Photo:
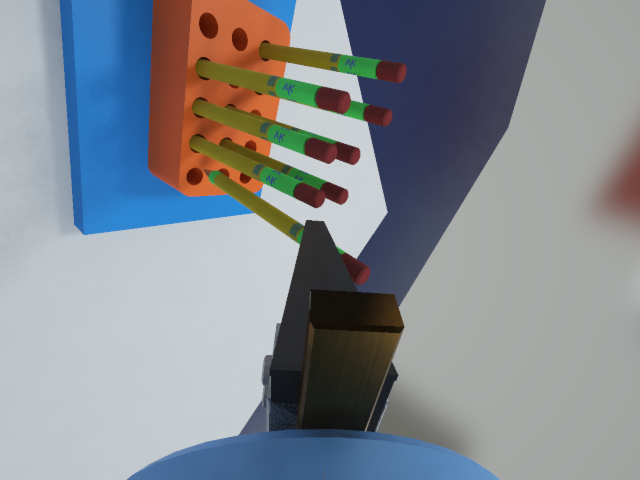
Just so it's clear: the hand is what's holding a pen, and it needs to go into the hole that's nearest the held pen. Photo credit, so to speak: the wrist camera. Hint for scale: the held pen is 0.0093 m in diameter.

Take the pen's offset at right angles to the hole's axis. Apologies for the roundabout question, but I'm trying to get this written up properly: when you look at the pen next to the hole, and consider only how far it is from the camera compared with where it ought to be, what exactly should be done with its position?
Move it closer to the camera
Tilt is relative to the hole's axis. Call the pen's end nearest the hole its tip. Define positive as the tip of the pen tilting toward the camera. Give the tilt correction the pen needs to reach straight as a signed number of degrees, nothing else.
5.0
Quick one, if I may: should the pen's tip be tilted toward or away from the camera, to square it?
Toward
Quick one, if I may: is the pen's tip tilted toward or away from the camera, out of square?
Away
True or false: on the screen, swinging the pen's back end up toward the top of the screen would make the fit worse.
False
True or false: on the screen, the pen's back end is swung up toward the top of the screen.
False
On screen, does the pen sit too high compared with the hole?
Yes
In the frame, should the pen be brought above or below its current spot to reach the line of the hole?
Below
